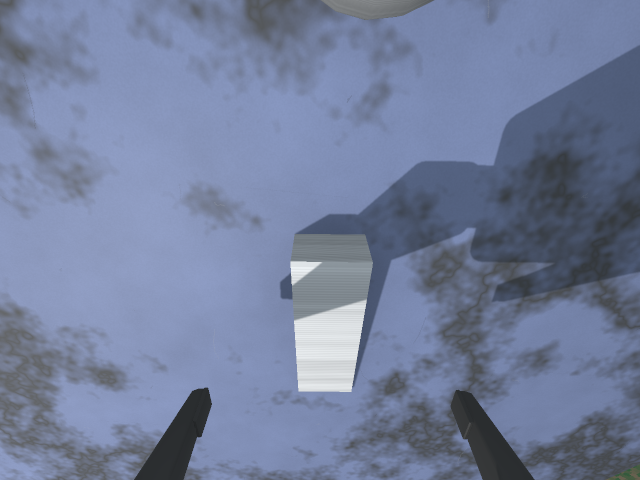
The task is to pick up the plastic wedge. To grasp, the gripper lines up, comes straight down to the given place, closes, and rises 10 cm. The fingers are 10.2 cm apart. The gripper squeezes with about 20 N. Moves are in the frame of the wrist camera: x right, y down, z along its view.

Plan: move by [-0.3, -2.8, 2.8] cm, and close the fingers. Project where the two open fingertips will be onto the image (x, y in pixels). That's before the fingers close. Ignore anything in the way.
[222, 314] and [423, 316]

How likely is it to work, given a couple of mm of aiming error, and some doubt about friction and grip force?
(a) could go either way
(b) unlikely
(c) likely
c
